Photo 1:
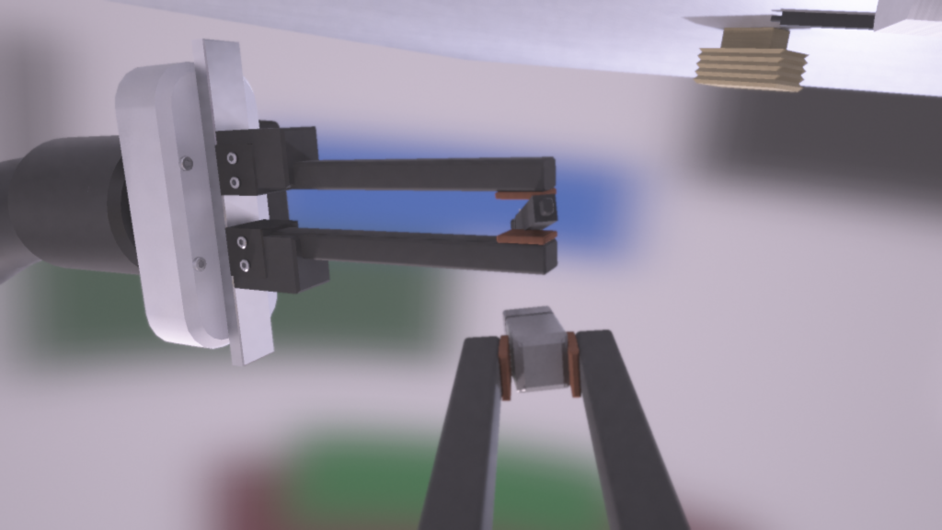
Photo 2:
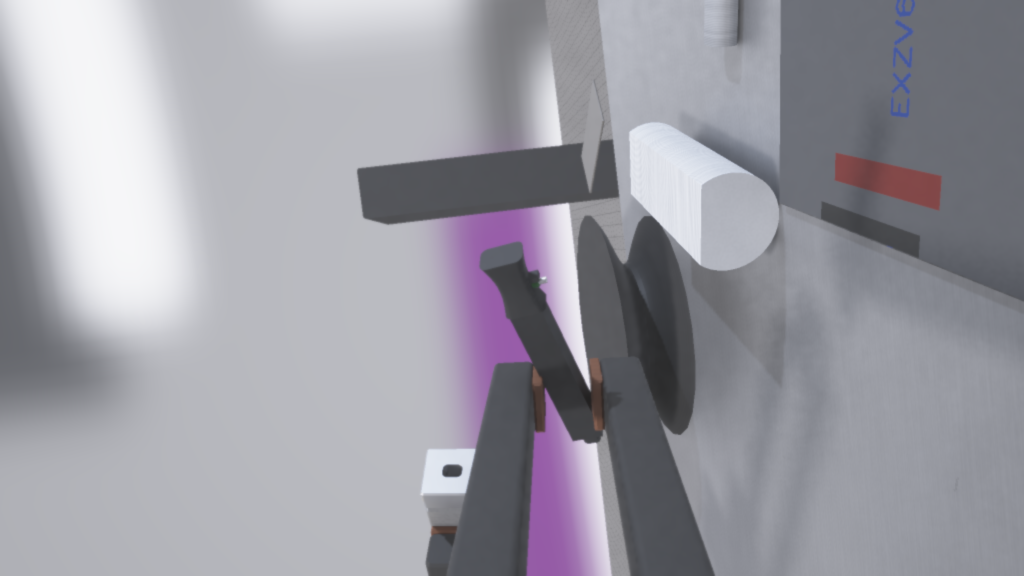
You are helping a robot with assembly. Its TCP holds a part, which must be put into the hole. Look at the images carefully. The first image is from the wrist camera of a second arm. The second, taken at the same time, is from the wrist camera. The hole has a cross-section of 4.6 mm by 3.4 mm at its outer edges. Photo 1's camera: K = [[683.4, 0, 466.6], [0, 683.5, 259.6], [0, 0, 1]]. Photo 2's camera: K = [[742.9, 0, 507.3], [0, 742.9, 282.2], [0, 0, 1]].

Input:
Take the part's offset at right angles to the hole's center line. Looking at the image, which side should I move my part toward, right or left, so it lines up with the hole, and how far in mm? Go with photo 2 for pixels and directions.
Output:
Left, 33 mm

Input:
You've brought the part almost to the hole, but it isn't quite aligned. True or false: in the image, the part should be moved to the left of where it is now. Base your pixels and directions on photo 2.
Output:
True

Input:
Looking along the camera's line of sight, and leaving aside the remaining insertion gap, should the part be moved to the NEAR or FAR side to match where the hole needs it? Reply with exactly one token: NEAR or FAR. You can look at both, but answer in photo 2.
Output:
NEAR

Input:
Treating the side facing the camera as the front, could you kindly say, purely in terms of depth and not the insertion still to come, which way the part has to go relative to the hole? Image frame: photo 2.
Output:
Toward the front

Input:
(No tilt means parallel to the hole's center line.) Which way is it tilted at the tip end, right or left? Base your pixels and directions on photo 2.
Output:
right

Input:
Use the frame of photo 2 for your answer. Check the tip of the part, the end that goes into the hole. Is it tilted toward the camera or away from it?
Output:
Toward the camera

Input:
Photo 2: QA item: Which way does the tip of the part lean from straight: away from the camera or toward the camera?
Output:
The tip leans 1.8° toward the camera.

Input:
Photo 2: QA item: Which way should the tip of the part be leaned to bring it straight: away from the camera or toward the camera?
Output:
The tip should be leaned 1.8° away from the camera.
